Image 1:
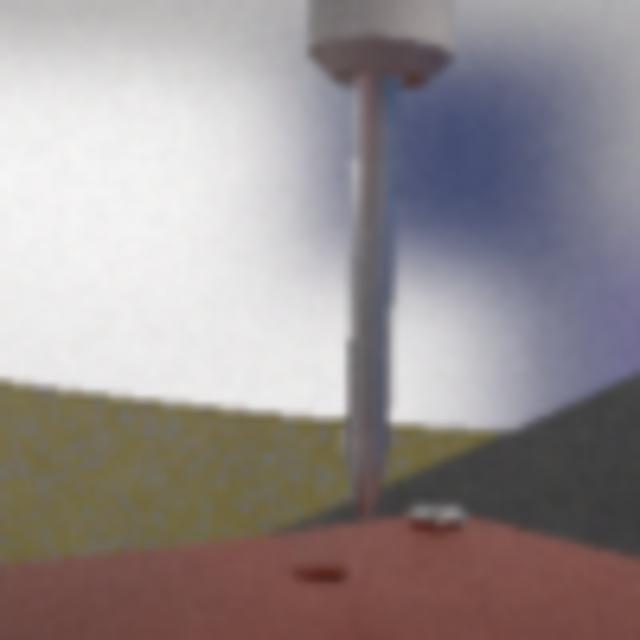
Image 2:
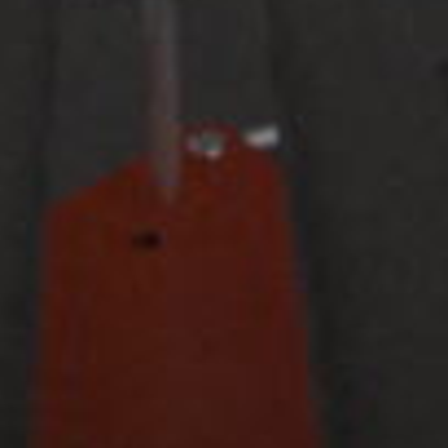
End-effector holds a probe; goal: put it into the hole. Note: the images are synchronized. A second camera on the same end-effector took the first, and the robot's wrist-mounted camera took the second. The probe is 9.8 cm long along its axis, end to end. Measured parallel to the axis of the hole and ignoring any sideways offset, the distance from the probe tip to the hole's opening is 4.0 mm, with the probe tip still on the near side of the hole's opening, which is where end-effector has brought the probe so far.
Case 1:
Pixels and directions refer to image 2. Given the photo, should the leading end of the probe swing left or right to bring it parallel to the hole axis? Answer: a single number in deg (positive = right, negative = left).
1
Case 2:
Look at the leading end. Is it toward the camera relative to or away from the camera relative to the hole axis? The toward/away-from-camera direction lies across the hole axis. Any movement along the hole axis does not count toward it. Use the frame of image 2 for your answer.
away
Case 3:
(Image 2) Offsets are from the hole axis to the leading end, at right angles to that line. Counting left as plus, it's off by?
-3 mm
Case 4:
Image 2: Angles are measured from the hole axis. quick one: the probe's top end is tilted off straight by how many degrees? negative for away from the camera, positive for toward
-13°
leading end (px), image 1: [364, 518]
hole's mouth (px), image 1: [322, 573]
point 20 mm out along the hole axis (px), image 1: [325, 326]
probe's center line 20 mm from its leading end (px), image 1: [372, 274]
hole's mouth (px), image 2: [146, 237]
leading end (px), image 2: [167, 204]
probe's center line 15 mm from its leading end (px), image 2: [164, 113]
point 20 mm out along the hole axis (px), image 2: [137, 139]
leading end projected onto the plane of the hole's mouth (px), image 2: [169, 222]
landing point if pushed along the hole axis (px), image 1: [364, 566]
